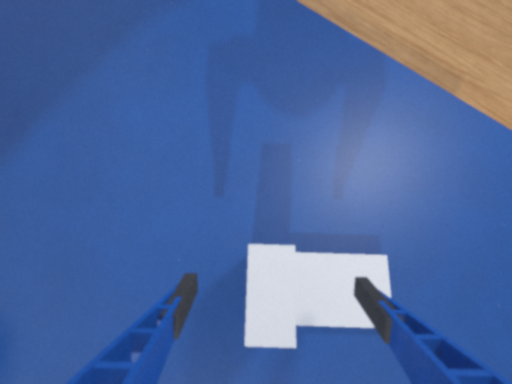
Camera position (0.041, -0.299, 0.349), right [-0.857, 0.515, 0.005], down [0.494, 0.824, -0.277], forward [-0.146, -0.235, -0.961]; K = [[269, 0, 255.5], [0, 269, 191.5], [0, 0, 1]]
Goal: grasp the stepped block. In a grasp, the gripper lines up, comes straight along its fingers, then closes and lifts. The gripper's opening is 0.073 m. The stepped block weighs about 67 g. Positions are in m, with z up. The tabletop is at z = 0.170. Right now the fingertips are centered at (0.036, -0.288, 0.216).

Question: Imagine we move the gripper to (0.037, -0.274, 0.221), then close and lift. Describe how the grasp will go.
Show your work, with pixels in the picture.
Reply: Open fingertips: (208, 313) and (375, 317)
Their height above the table: 0.051 m
Way in: clear.
The fingers overlap it by 0.009 m from their tips.
Width at the pads: 0.020 m
Once gripped, the pads press on it head-on.
Weight: about 67 g
Center of mass: (293, 288)
The pads can hold that.
Answer: It's held firmly, and lifts cleanly.
